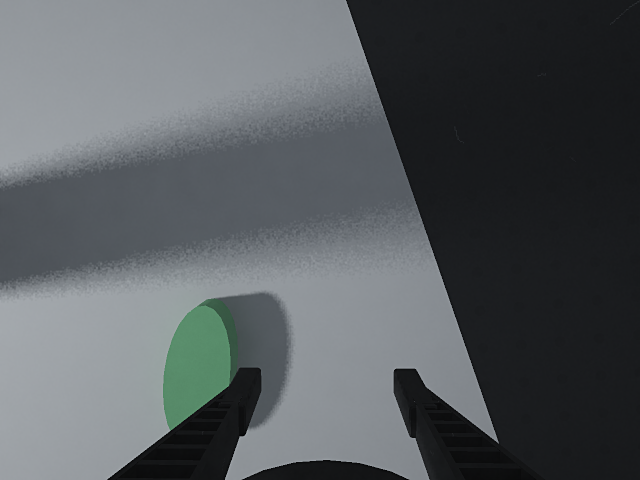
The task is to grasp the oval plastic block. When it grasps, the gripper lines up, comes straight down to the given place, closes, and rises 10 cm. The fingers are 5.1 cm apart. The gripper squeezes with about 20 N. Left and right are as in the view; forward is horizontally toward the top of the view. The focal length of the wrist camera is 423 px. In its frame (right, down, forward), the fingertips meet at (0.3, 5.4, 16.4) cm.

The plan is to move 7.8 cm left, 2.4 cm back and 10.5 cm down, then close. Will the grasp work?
Yes
